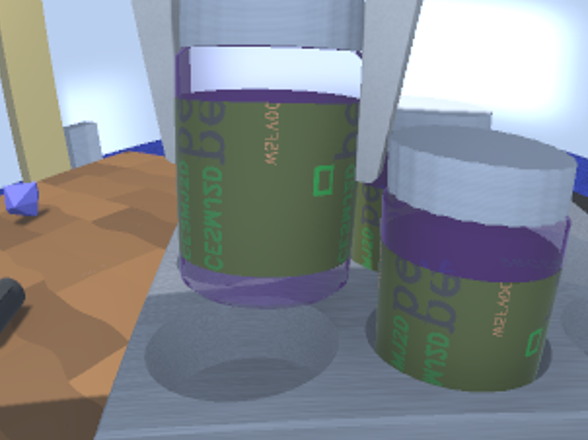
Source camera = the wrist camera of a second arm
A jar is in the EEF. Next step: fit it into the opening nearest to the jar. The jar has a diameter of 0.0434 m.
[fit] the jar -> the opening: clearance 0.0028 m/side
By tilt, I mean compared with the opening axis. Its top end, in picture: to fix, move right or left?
left

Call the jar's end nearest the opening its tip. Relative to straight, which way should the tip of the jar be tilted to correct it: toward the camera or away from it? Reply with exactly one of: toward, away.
away

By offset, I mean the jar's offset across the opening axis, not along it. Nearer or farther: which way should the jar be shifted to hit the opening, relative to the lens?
Nearer

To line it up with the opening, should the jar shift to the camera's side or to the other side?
the camera's side

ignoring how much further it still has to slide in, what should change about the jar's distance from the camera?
make it closer

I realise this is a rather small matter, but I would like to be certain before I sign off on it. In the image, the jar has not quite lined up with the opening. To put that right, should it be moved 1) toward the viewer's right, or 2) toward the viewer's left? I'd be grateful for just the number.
2

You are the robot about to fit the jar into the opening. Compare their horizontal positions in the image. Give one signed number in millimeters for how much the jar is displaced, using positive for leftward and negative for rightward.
-7.5 mm
